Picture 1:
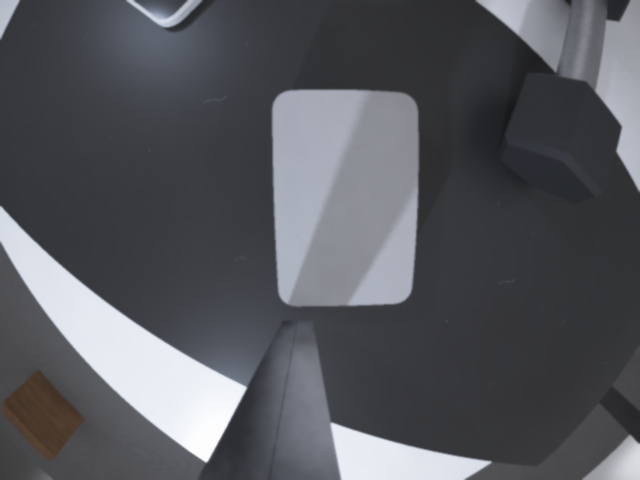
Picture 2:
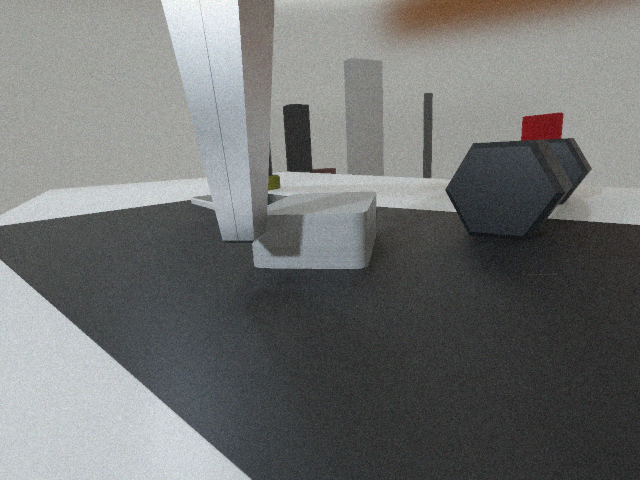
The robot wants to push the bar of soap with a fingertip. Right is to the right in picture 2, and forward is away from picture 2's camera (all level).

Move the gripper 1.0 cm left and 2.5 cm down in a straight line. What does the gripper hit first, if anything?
The table
